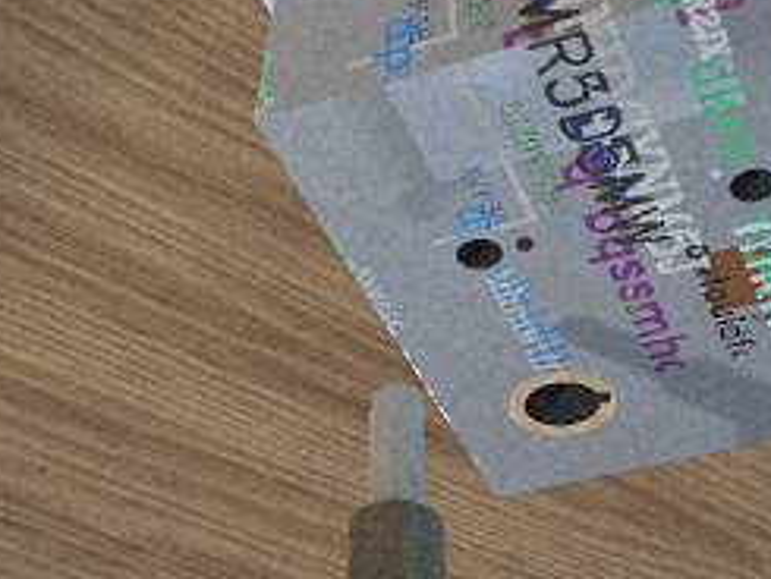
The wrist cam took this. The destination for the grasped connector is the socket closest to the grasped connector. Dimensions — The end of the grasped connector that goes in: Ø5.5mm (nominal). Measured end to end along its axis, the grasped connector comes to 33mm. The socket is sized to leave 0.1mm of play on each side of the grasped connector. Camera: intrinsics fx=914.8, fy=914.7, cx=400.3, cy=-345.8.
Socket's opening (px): x=479, y=253
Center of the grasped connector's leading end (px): x=397, y=392
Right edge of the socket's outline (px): x=503, y=253
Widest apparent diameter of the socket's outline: 47 px
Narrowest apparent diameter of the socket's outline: 30 px
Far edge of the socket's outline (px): x=479, y=269
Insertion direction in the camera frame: [0.00, -0.41, 0.91]
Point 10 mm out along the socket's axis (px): x=486, y=344
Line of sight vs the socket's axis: 57°
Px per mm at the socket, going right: 8.3
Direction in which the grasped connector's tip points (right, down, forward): [0.00, -0.41, 0.91]
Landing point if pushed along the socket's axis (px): x=397, y=251
